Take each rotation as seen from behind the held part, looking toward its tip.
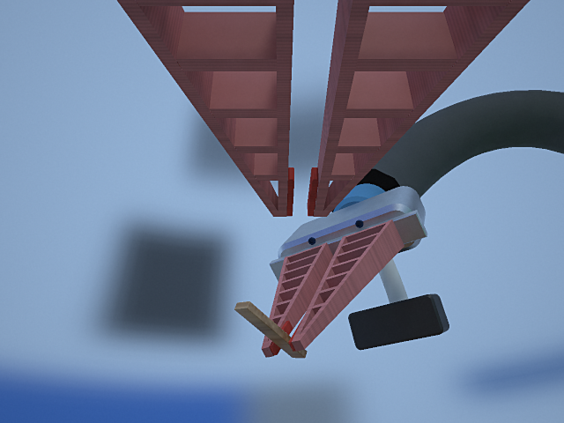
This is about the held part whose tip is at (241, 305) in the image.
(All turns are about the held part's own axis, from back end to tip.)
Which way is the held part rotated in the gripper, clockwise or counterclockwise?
Counterclockwise
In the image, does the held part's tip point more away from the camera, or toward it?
Toward
